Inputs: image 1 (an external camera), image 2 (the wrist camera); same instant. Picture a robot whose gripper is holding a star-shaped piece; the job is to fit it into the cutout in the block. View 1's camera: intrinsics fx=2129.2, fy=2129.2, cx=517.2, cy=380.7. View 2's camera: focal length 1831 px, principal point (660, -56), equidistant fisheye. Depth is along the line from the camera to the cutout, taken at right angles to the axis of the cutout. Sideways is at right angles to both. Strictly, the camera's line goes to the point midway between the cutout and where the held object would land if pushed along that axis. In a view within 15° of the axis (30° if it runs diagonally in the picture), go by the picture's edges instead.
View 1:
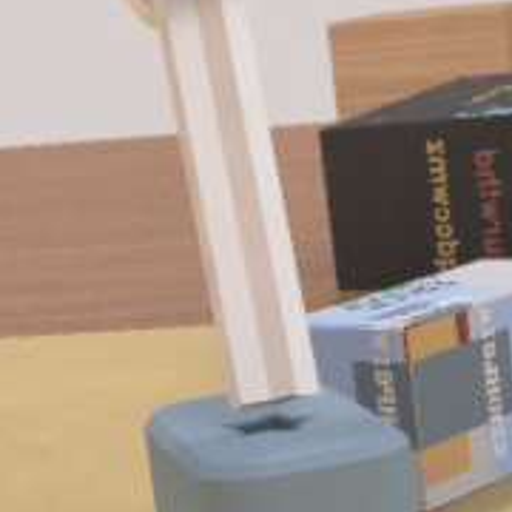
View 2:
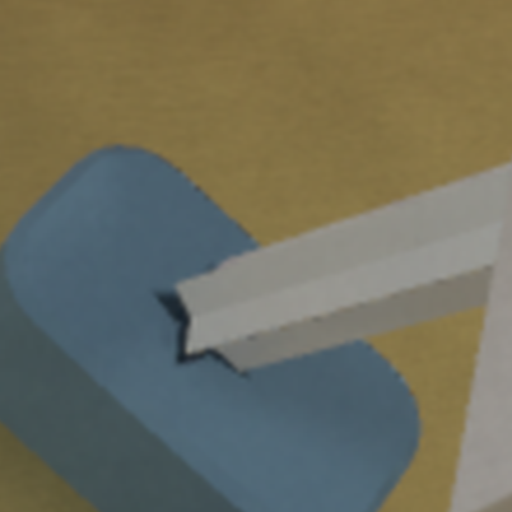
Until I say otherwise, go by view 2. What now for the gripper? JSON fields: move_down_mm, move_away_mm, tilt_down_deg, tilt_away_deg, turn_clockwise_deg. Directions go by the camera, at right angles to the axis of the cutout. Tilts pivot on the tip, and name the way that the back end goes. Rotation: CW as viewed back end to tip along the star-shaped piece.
{"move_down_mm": 0.1, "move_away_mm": 1.0, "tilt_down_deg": -17, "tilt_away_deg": -1, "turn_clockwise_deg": -1}
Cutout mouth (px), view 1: (269, 424)
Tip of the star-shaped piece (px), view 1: (274, 401)
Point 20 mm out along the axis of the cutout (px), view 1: (249, 270)
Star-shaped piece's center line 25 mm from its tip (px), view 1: (237, 211)
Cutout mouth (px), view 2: (212, 322)
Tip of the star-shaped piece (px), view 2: (217, 316)
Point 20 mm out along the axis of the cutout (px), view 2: (295, 241)
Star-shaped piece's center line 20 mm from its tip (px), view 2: (342, 278)
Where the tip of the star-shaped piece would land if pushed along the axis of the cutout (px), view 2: (206, 327)
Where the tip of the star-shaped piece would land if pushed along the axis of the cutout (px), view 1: (277, 422)
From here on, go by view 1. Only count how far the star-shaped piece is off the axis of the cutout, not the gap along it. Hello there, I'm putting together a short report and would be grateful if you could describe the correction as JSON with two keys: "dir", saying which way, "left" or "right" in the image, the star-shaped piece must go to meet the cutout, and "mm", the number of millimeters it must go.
{"dir": "left", "mm": 1.0}
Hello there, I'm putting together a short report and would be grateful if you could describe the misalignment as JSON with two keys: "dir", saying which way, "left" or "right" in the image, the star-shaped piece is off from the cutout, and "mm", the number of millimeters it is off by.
{"dir": "right", "mm": 1.0}
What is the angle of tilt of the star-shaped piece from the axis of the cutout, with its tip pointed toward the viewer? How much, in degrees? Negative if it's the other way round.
16
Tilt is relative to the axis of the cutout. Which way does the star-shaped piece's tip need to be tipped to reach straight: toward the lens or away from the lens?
Away from the lens, by 16°.
